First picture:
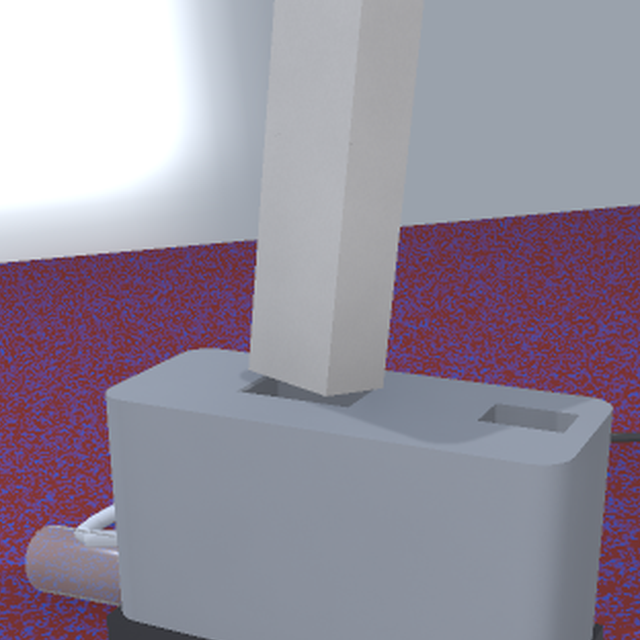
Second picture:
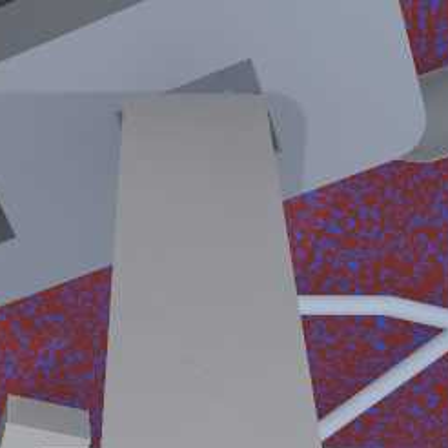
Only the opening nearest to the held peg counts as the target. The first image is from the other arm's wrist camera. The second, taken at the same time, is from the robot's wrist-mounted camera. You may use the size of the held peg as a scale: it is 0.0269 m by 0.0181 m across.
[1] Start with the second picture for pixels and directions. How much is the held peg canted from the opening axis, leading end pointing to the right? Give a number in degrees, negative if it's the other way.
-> 1
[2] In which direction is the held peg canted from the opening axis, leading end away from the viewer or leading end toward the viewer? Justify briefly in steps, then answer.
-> If it were straight, the held peg would be seen about 18° from end-on
It's seen about 25° from end-on
Its tail end leans 25 - 18 = 7° away from the viewer, so its leading end points toward the viewer
So: Toward
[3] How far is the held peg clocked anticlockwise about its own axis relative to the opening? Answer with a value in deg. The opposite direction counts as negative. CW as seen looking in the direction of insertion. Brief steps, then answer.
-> Across its leading end, its midline runs from x=125, y=138 to x=261, y=139
Matched to the opening, that would run from x=130, y=162 to x=258, y=114
So it's rolled about 22° clockwise
So: -22
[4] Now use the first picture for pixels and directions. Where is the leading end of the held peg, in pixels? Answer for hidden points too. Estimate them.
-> x=314, y=378
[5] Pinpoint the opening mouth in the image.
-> x=310, y=387
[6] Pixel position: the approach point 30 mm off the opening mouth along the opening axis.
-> x=309, y=260
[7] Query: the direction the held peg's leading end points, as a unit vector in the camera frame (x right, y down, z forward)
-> [-0.08, 0.95, 0.31]
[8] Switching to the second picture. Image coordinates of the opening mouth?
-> x=198, y=133
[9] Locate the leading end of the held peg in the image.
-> x=193, y=138
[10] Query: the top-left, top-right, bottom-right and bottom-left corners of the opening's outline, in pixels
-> x=117, y=115, x=248, y=62, x=277, y=150, x=151, y=198
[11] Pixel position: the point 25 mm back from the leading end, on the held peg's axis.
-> x=195, y=200
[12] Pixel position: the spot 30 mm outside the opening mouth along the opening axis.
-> x=204, y=188
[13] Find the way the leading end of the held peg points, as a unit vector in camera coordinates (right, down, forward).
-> [0.01, -0.68, 0.73]
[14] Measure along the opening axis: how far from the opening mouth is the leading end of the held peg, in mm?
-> 2.2 mm
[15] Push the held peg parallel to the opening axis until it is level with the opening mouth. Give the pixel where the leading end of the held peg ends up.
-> x=192, y=135
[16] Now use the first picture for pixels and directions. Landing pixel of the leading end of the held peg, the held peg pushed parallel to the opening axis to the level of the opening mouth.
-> x=315, y=387
